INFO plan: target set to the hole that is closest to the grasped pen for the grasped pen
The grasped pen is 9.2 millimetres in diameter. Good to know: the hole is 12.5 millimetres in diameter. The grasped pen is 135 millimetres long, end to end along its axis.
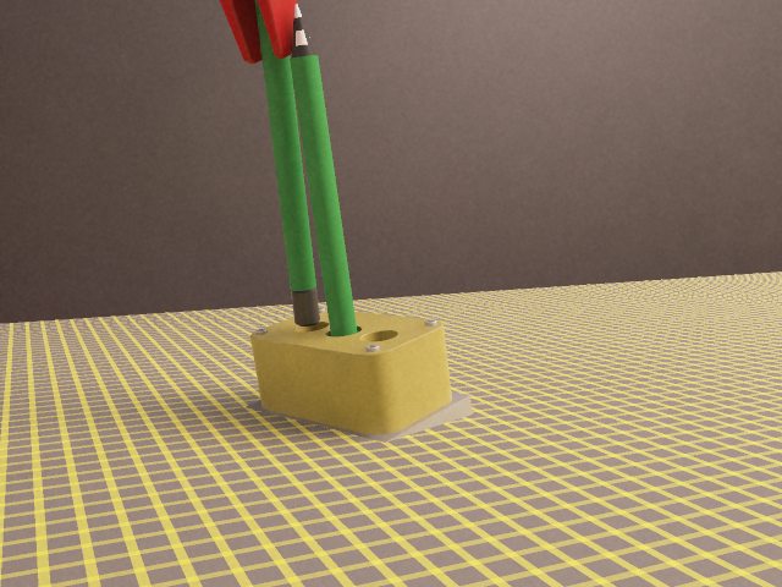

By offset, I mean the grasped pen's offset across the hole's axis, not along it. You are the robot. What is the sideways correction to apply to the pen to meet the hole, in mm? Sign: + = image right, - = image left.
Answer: +1.1 mm
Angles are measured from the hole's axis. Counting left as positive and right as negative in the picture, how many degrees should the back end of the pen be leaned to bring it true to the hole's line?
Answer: 2°
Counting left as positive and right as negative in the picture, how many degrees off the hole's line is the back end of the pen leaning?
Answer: -2°
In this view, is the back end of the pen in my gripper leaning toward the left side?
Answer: No
